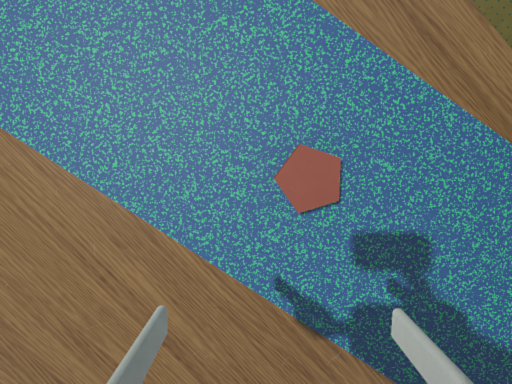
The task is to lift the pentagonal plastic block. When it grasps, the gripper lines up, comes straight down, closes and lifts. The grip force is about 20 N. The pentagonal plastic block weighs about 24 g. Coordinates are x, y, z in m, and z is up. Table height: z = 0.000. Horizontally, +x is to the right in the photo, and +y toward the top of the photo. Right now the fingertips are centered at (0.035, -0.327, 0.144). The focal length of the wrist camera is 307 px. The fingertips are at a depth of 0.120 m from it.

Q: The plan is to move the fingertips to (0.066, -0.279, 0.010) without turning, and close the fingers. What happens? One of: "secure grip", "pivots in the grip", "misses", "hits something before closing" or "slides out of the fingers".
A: secure grip
